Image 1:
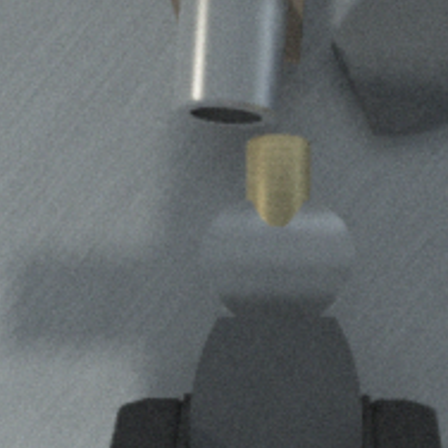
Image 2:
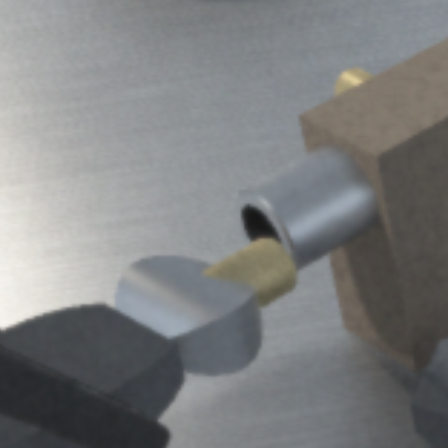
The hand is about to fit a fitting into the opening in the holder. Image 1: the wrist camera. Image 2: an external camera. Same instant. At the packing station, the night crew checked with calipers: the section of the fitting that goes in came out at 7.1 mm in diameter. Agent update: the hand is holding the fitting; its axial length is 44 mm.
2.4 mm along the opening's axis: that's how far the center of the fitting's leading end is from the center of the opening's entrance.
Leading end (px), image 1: [278, 142]
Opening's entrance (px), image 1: [225, 115]
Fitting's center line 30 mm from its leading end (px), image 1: [276, 412]
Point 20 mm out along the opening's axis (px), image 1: [212, 296]
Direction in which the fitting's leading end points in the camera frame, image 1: [0.01, -1.00, -0.02]
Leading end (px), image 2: [278, 263]
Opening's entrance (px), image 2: [262, 234]
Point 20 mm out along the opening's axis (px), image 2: [123, 313]
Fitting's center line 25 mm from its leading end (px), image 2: [104, 363]
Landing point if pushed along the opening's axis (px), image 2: [294, 254]
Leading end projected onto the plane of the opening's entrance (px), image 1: [280, 120]

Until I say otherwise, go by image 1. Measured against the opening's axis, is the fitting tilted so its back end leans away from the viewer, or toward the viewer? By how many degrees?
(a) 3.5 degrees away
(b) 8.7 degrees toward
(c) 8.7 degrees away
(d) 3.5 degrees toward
d

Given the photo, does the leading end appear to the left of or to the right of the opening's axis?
Right

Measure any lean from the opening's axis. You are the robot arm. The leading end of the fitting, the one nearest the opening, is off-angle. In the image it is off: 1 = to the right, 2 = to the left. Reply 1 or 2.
2

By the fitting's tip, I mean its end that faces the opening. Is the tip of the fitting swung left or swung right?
It's swung left.

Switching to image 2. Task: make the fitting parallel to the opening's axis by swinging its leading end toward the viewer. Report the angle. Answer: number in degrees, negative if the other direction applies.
5.2

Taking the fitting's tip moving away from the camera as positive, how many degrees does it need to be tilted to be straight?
-5.2°
